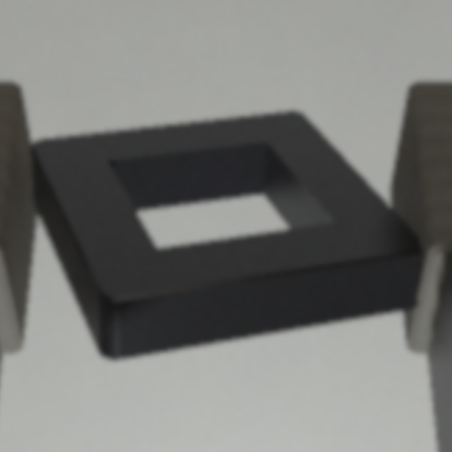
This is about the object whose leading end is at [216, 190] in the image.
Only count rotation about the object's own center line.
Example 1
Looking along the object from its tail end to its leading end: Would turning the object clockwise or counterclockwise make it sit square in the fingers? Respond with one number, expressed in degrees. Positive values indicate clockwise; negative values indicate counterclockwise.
-19
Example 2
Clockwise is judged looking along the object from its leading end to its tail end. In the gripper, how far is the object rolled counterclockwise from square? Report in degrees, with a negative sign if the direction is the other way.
19
